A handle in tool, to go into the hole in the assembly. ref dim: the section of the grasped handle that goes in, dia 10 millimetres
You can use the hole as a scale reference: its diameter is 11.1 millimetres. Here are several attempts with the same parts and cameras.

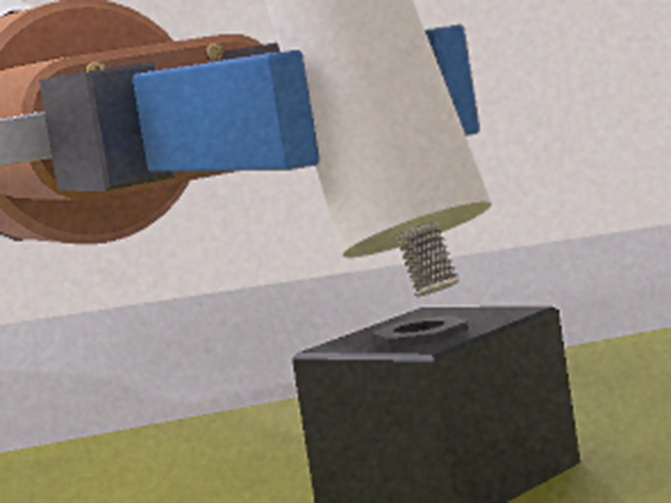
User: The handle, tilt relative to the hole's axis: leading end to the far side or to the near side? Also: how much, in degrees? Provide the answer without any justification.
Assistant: near side, 16°
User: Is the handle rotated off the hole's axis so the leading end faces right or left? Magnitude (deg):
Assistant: right, 10°
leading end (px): (437, 289)

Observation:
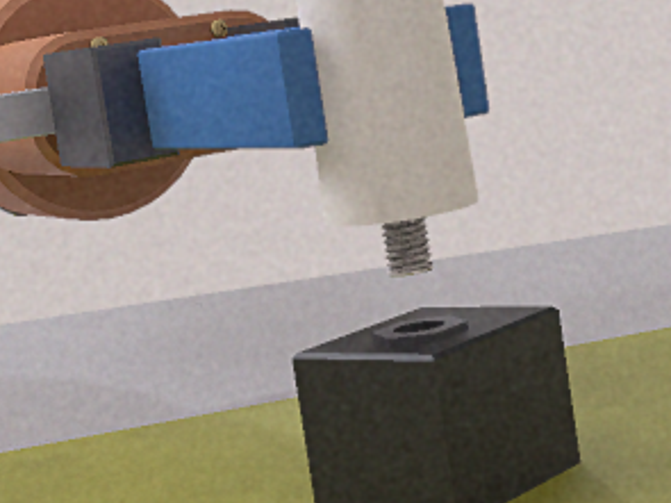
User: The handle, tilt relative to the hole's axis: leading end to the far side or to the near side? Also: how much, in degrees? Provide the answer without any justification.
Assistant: 0°
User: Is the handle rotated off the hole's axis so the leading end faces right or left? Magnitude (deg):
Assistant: 0°
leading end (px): (410, 271)

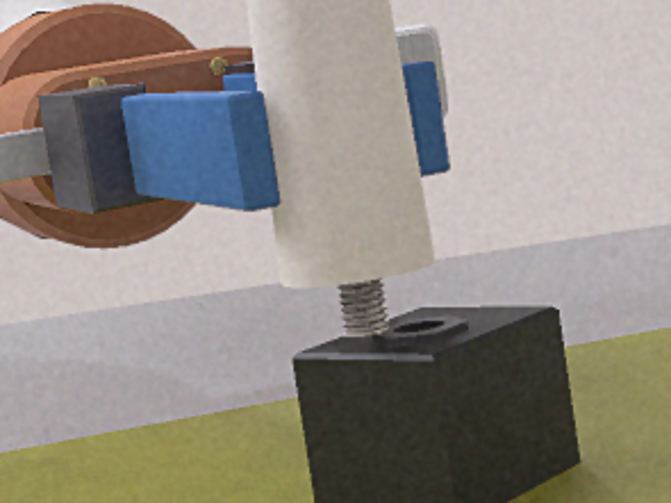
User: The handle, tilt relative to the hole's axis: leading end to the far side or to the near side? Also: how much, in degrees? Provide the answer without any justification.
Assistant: near side, 1°
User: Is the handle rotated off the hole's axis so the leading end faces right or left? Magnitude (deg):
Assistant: 0°
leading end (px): (367, 332)

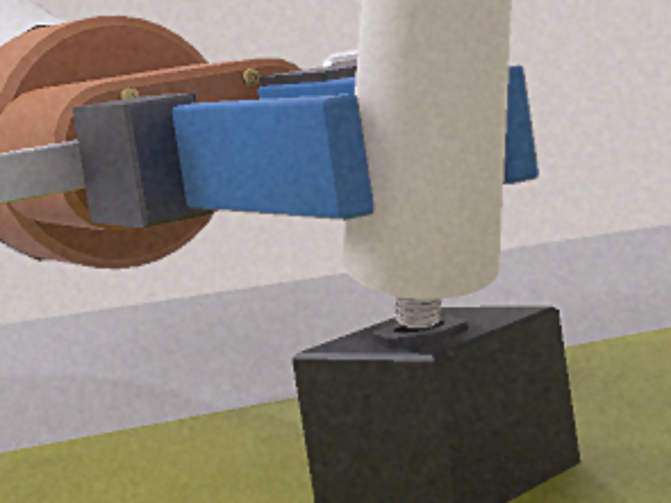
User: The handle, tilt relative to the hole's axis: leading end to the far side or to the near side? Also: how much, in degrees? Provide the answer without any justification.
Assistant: far side, 18°
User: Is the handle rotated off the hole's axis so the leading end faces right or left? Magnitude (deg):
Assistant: left, 11°
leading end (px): (417, 318)

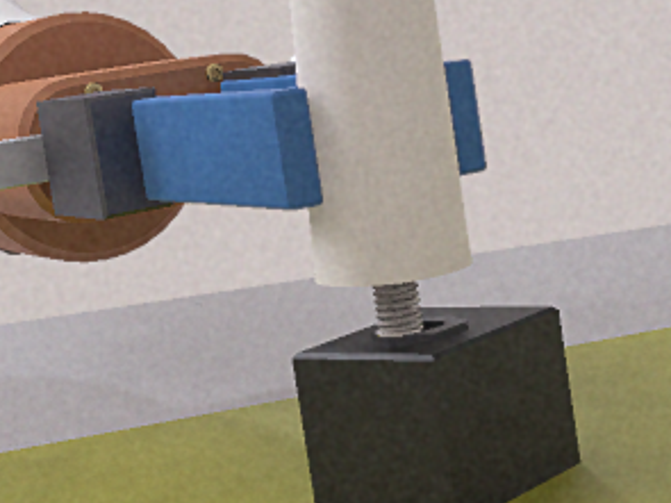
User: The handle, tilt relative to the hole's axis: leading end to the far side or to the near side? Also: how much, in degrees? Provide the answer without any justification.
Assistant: 0°
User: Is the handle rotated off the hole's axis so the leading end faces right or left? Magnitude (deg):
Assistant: left, 2°
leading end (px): (400, 332)

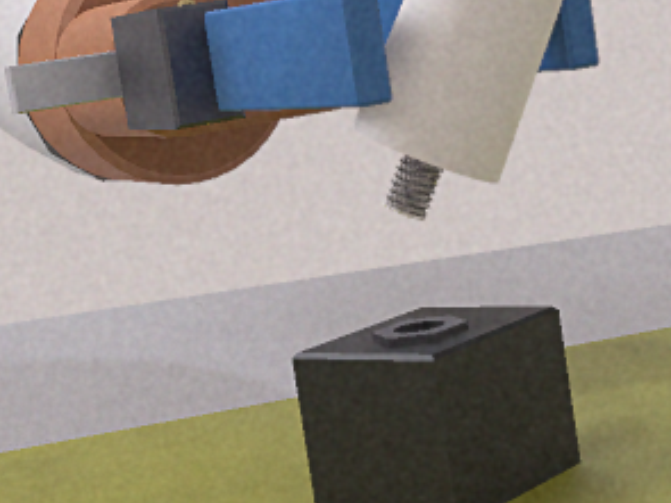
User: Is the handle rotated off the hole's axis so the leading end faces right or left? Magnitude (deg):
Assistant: left, 29°
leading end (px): (403, 212)
